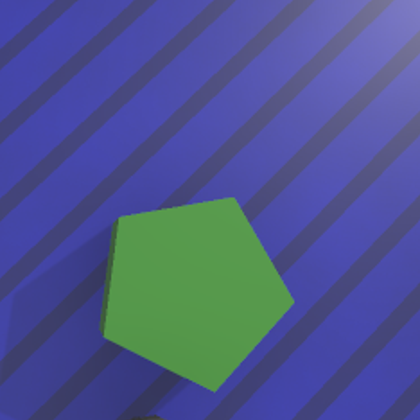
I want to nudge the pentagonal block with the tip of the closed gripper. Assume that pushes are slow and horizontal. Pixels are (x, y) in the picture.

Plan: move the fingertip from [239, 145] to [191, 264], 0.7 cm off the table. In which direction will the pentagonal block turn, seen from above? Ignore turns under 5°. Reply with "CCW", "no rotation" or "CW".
no rotation
